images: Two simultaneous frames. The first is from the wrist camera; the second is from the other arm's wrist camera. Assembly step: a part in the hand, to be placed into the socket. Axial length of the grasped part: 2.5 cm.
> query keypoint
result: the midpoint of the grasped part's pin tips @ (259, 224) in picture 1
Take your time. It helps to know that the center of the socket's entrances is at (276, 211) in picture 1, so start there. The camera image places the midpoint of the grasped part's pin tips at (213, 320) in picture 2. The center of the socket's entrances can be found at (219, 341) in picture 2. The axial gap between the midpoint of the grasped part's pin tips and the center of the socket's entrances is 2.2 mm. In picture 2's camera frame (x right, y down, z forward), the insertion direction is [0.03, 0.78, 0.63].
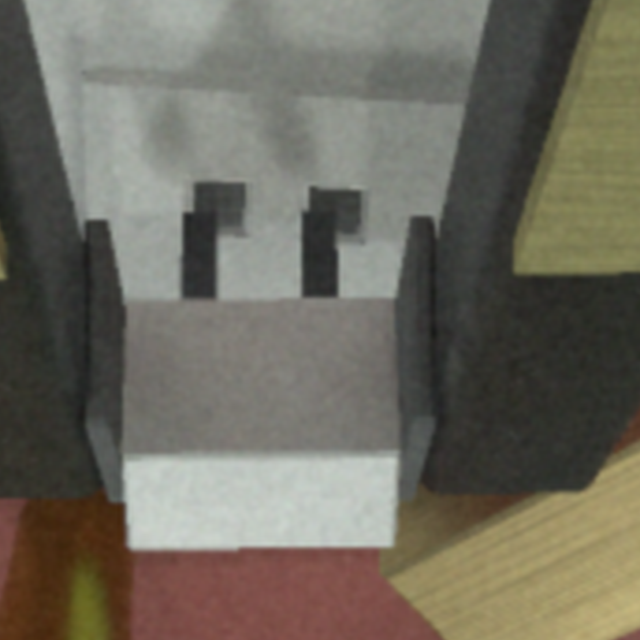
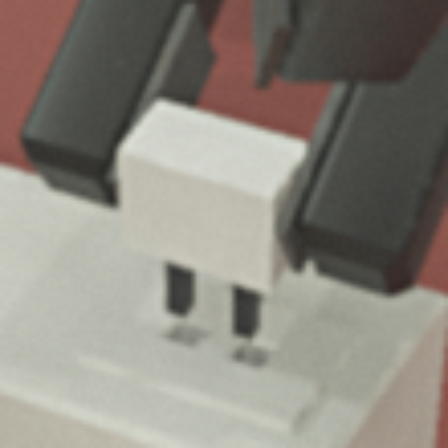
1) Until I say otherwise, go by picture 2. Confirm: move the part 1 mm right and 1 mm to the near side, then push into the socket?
No. Swing the part's tail end 8° to the far side, pivoting on its tip. Turn it 2° clockwise, as seen from its tail end. Then make that move, and guide it straight in.
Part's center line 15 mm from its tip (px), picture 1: (260, 389)
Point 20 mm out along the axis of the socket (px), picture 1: (260, 402)
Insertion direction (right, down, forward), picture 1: [0.06, -0.78, 0.62]
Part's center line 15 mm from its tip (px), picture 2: (213, 218)
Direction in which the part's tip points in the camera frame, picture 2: [0.04, 0.68, 0.73]
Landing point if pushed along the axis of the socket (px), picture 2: (213, 336)
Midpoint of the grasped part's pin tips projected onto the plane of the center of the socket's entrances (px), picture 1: (261, 204)
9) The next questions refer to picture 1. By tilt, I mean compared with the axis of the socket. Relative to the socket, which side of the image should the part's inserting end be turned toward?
Right
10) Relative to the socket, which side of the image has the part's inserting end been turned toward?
Left
